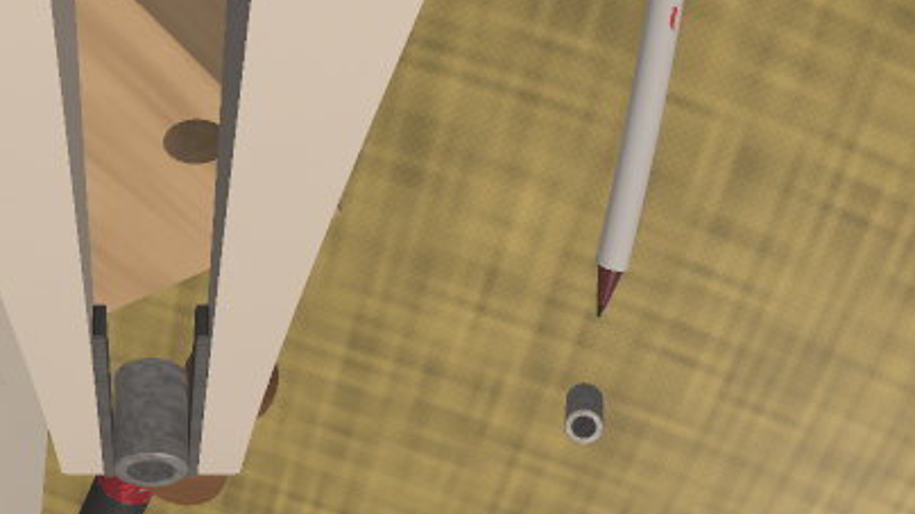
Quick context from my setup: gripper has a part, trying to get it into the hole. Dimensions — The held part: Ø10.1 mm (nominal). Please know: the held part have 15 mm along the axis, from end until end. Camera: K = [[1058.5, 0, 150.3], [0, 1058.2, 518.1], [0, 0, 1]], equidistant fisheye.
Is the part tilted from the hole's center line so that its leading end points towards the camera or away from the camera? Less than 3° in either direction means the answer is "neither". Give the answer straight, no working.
neither
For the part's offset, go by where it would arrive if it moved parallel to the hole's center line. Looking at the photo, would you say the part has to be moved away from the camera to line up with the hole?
Yes
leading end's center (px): (150, 377)
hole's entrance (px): (196, 142)
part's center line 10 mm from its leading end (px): (150, 441)
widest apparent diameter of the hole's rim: 67 px
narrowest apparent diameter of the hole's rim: 45 px
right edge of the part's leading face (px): (187, 376)
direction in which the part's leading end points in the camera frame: [0.00, -0.92, 0.39]
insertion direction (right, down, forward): [0.00, -0.92, 0.39]
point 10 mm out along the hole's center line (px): (197, 184)
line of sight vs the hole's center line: 46.4°
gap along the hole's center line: 53.1 mm
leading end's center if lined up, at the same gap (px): (204, 407)
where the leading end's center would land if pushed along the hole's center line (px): (150, 106)
